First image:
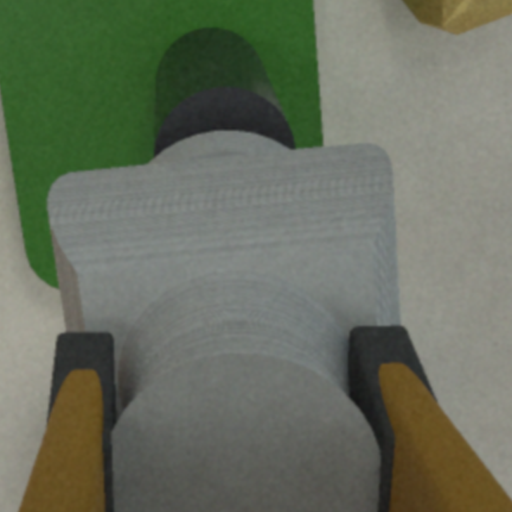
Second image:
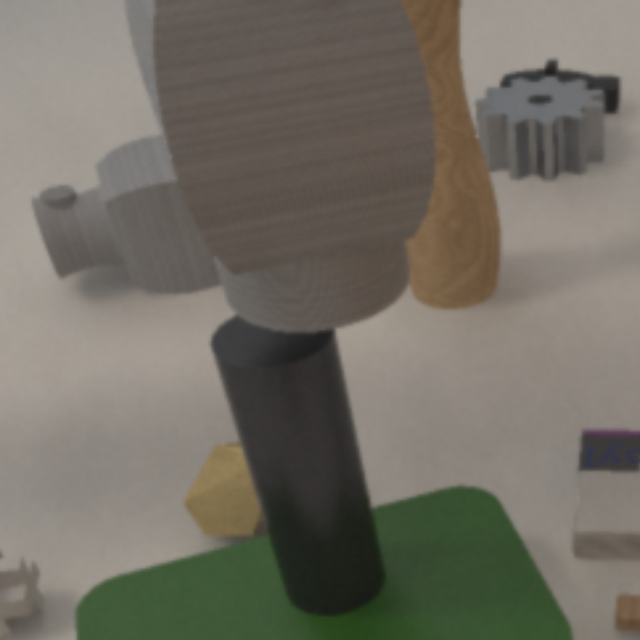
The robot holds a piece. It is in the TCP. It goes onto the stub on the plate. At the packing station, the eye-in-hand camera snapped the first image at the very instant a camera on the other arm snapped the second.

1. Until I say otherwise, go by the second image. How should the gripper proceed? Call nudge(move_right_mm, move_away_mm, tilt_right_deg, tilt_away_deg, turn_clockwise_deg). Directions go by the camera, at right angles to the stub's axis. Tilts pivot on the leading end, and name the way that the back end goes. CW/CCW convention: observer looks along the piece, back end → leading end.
nudge(-10.3, 0.2, 0, 2, 0)

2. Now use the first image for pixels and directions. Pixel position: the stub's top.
(224, 156)

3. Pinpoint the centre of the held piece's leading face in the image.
(226, 233)

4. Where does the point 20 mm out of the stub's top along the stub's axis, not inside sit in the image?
(231, 191)

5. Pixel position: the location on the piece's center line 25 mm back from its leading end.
(229, 290)

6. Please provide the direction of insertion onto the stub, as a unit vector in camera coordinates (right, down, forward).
[0.03, -0.33, 0.95]

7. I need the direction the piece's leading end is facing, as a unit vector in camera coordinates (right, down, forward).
[0.06, -0.33, 0.94]

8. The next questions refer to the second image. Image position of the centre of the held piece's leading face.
(318, 282)

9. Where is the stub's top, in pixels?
(272, 334)

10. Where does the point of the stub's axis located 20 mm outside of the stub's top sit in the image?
(246, 231)

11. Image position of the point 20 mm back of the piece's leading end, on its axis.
(296, 174)

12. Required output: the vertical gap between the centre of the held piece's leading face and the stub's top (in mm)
8.7 mm

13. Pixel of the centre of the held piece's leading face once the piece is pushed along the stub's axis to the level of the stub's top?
(327, 325)

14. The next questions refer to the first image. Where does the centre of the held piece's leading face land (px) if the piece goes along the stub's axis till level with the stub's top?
(223, 217)

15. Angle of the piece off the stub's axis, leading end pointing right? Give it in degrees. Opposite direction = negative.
1.7

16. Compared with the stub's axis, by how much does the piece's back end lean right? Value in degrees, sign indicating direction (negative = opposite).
-1.7

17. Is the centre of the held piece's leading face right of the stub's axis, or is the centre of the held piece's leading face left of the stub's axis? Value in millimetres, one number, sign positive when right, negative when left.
-1.8

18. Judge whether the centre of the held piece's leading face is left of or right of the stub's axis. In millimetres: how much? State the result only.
left, 1.8 mm
